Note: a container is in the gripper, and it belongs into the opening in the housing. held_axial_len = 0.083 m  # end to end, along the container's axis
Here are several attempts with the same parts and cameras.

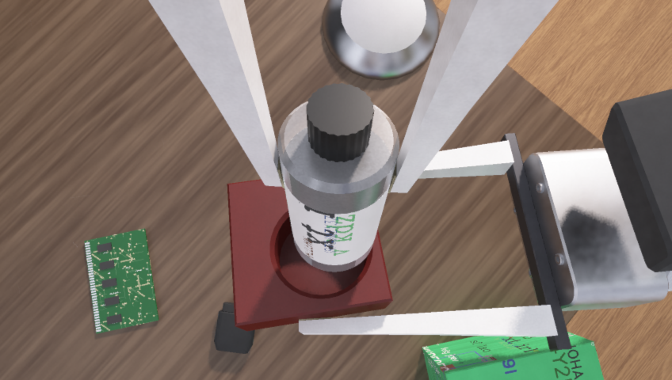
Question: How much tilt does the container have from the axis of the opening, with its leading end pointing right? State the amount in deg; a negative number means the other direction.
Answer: 0
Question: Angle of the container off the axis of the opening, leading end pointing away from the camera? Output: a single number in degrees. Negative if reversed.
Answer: -6
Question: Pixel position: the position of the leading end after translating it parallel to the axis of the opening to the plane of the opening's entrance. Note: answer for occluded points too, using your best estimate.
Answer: [333, 240]

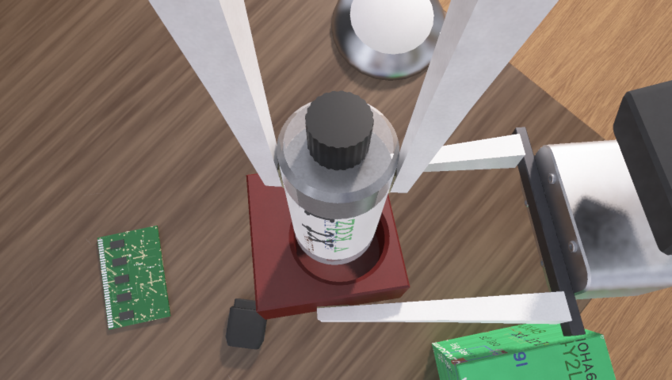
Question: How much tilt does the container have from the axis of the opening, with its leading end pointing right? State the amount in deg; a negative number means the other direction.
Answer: 0
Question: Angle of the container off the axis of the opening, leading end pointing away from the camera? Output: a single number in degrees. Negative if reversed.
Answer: 0
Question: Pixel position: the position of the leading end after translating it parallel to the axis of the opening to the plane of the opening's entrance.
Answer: [334, 234]

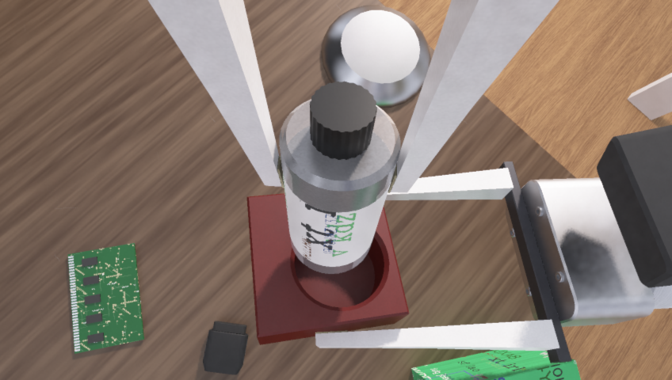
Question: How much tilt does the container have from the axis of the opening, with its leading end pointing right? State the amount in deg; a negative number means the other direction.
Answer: 5
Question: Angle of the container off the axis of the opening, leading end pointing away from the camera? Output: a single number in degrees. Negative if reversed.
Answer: -2
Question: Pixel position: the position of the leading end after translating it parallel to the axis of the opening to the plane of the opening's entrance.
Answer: [326, 249]

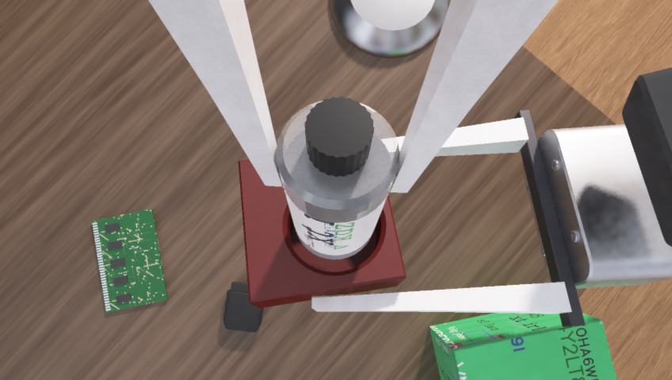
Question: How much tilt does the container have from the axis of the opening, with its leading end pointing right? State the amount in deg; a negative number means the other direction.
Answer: 0
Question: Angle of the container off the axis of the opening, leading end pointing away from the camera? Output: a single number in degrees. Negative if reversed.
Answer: 0
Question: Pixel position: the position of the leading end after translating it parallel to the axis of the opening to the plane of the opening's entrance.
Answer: [334, 223]

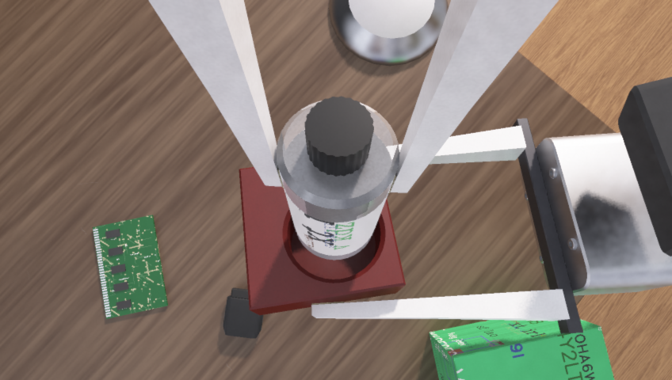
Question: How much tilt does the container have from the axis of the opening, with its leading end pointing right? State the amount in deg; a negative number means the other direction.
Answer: 0
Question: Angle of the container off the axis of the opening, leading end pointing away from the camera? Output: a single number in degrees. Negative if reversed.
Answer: 0
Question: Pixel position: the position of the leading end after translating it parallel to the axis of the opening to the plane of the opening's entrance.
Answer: [334, 225]

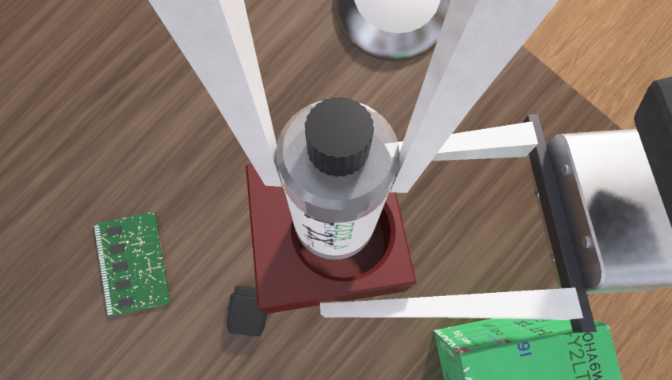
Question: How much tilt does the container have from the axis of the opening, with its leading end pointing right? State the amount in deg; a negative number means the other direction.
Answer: 0
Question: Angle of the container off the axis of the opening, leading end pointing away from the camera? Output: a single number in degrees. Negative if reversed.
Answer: 0
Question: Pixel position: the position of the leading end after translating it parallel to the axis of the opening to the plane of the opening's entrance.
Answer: [334, 222]

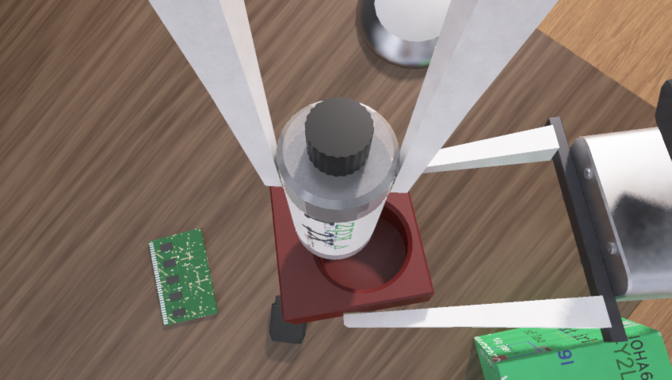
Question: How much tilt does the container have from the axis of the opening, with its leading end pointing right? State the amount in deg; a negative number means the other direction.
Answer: -7
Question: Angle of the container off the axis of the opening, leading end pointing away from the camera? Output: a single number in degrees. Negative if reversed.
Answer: 3
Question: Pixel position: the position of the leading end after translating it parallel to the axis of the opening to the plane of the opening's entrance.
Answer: [337, 229]

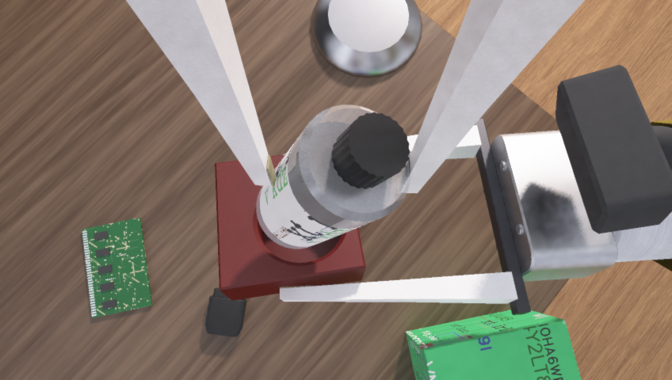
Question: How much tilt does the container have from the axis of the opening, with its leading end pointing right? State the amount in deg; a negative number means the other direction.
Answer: -17
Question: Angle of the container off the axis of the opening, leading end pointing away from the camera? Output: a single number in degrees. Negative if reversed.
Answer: 13
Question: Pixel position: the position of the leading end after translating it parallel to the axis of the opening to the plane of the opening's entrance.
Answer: [298, 225]
